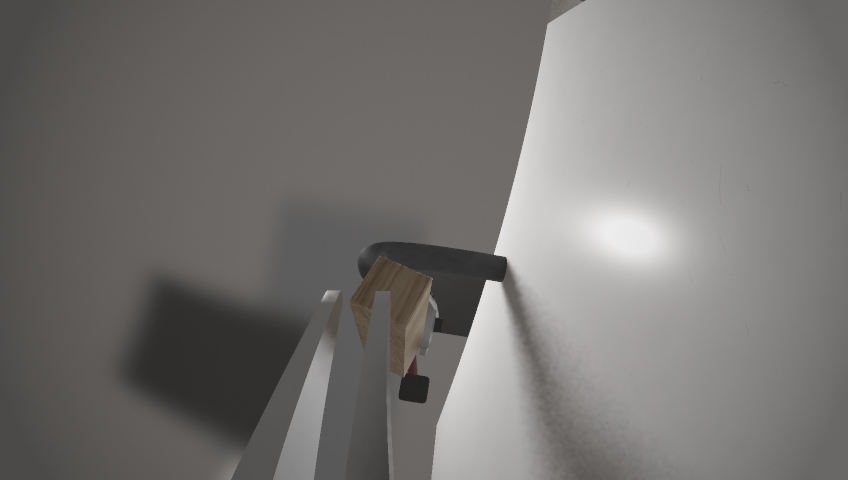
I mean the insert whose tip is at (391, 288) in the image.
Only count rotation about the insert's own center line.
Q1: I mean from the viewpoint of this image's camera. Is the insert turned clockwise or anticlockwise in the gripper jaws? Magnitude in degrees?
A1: clockwise, 16°
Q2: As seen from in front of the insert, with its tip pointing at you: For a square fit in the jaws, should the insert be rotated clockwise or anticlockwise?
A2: anticlockwise
